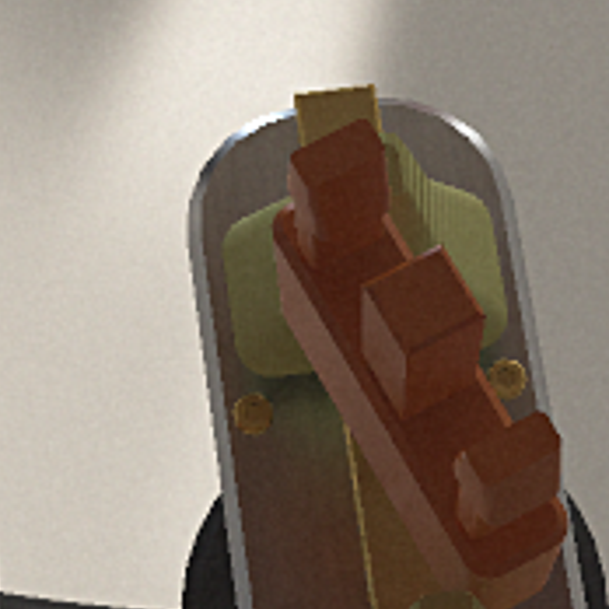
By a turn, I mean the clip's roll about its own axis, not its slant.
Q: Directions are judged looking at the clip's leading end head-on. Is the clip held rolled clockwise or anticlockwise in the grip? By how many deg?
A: Anticlockwise, 21°
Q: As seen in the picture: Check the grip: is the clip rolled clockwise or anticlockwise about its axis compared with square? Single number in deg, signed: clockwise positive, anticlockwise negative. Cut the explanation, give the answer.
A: -21
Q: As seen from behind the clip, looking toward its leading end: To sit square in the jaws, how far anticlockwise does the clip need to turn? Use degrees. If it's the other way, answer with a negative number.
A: 21
